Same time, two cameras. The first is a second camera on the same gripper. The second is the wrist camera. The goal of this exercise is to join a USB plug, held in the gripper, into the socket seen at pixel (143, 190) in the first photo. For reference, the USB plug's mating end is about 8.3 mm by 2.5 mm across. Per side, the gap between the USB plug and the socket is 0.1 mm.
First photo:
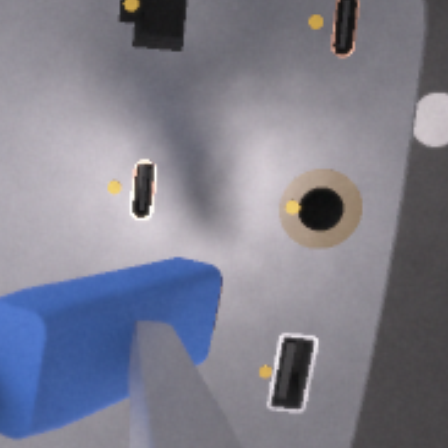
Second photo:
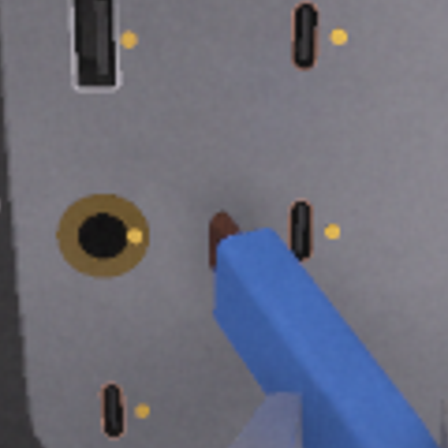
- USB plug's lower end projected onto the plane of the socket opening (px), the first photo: x=214, y=250
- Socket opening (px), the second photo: x=300, y=231

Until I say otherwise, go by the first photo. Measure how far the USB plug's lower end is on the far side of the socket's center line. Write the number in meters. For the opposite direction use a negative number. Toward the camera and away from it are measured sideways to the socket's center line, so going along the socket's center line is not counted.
0.0072

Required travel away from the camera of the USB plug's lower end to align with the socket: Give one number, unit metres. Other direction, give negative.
-0.0072
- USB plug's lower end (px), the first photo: x=210, y=302
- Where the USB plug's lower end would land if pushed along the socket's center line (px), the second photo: x=213, y=177
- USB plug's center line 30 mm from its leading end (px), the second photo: x=336, y=402
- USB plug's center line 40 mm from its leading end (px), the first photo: x=43, y=358
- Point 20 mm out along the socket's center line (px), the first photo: x=127, y=236
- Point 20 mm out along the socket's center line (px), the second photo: x=314, y=301
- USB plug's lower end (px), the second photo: x=218, y=239

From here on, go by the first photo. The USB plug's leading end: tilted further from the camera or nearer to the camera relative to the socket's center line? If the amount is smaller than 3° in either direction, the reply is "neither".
Further

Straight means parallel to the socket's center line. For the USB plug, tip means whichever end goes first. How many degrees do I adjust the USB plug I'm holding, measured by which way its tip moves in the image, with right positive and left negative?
-23°

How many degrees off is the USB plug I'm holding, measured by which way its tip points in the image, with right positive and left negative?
23°

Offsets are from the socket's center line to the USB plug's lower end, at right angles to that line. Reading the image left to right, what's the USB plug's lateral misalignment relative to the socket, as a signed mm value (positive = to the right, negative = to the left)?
+11.9 mm

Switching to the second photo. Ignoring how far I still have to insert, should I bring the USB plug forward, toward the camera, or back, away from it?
I should bring it back.

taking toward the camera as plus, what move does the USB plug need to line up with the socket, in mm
-9.3 mm
